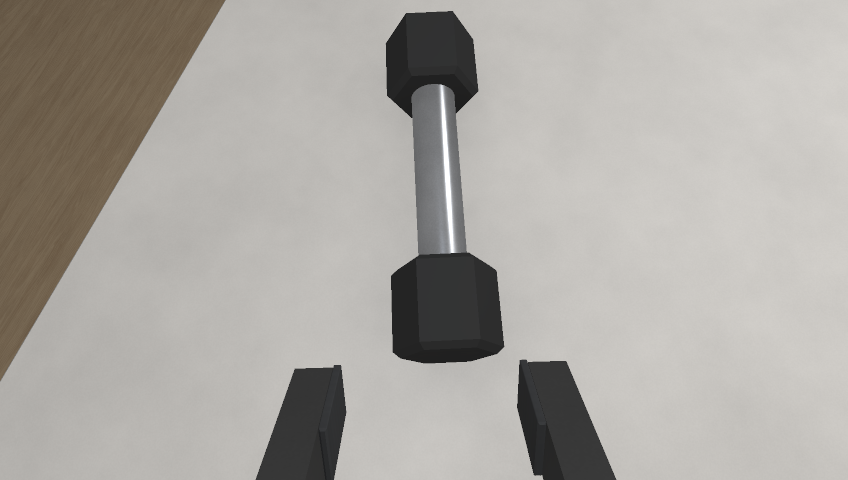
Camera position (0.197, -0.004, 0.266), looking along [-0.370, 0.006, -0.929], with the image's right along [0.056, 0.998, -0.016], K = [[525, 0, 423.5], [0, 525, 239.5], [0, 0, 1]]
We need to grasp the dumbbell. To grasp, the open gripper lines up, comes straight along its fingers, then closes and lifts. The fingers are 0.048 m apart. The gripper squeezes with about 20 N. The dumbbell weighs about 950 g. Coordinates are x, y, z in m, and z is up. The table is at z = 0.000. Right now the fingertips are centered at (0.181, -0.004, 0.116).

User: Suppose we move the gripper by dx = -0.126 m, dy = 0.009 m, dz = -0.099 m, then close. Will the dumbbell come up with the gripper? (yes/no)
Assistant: yes
